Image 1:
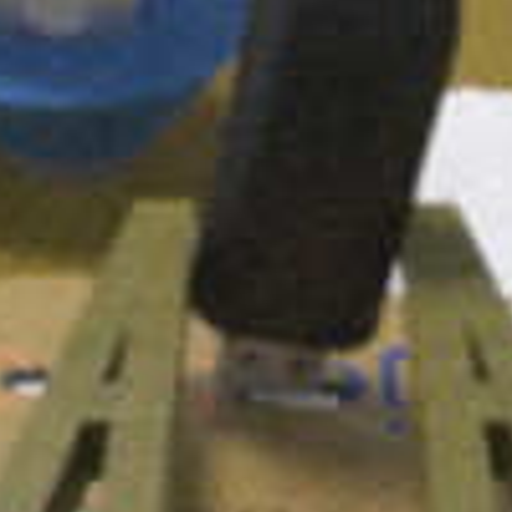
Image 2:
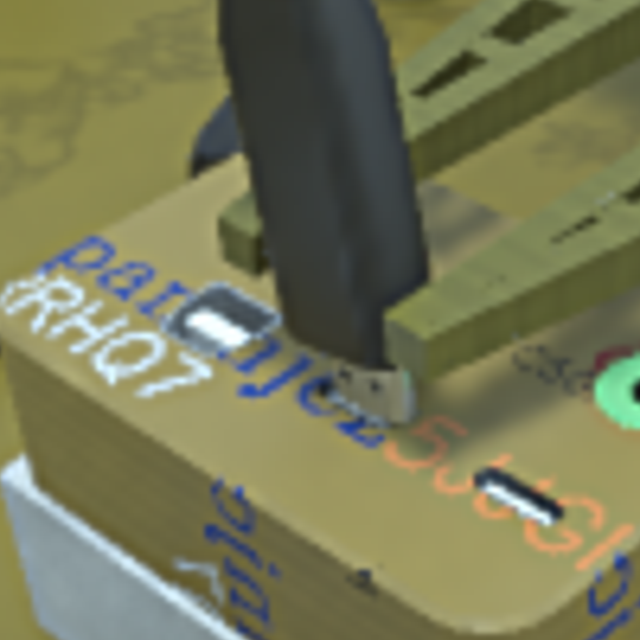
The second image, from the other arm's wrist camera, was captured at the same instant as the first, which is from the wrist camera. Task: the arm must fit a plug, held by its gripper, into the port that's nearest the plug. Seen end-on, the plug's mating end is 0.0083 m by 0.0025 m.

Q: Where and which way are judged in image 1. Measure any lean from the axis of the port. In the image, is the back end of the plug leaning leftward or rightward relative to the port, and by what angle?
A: Rightward, 8°
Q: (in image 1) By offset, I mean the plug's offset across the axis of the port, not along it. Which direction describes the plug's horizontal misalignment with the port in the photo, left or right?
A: Left
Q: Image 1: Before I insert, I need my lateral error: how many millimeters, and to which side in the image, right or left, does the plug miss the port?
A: 2 mm, left
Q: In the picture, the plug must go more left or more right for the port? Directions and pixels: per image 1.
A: More right
